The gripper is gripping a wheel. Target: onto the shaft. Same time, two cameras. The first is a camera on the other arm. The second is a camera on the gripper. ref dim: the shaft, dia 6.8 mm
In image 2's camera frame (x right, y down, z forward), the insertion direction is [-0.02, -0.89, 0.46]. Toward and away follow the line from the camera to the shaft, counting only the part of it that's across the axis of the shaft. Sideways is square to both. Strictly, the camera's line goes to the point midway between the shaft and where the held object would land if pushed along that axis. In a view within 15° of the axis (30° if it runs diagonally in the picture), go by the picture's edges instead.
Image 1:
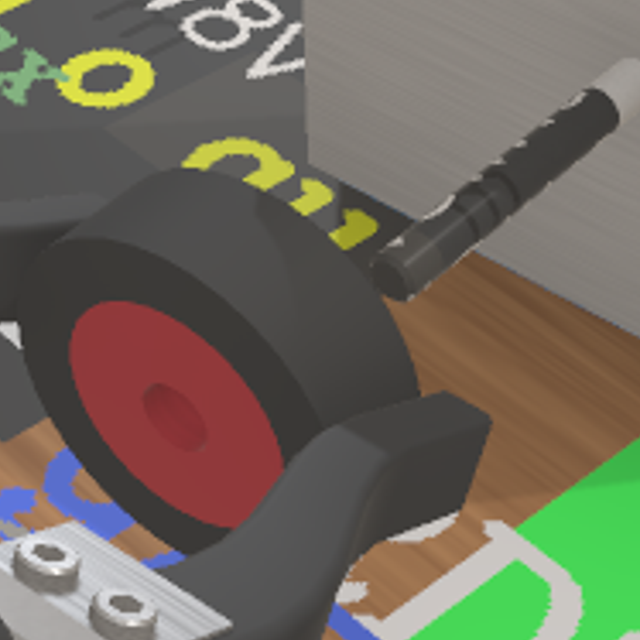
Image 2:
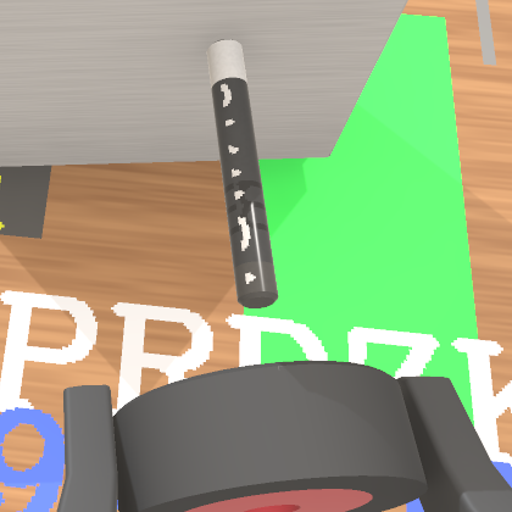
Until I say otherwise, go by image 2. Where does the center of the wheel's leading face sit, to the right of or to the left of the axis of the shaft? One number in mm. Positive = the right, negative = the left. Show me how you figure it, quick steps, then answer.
Leading end at [250, 407], shaft at [258, 302]
Gap along the axis ≈ 17.7 mm
Pushed straight on, it lands at [237, 301]
Its miss has a component of 20.6 px to the left
Scale that way ≈ 6.12 px/mm
Offset = 20.6 / 6.12 = 3.4 mm
=> -3.4
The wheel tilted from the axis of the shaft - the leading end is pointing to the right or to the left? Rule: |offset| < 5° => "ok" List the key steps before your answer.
Leading end at [250, 407]
10 mm back along its center line: [262, 472]
If it were straight, that would be at [258, 472]
The difference has a component of 4.3 px to the right
At about 6.72 px/mm, that's 4.3 / 6.72 = 0.6 mm
Its back end leans asin(0.6 / 10) = 3° that way, so its leading end points to the left
=> ok
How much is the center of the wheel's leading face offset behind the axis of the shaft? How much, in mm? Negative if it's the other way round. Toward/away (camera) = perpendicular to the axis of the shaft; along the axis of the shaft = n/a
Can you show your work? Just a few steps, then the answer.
Image 2: leading end at [250, 407], shaft at [258, 302]
Image 1: leading end at [264, 341], shaft at [388, 281]
Let g be the gap along the axis, d the offset away from image 2's camera, and s the offset to the right in image 2
s ≈ -3.4 mm
In image 2 it looks 16.0 mm out along the axis: 0.94 g + 0.35 d = 16.0
In image 1 it looks -3.5 mm across the axis (down is positive): 0.74 d + 0.67 s = -3.5
Solving: g = 17.6 mm, d = -1.7 mm
=> -1.7
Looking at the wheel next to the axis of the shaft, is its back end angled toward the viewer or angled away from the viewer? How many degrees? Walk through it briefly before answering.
If it were straight, the wheel would be seen about 76° from end-on
It's seen about 75° from end-on
Its back end leans 76 - 75 = 1° toward the viewer, so its leading end points away from the viewer
=> 1° toward
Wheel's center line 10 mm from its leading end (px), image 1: [208, 389]
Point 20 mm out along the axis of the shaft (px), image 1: [276, 372]
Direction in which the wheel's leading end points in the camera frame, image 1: [0.53, -0.57, 0.62]
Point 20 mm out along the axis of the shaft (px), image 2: [274, 422]
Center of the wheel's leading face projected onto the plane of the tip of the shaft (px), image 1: [364, 261]
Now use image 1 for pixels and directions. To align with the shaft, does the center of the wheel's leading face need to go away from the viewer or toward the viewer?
Toward
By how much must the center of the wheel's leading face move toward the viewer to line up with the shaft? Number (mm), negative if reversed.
1.4
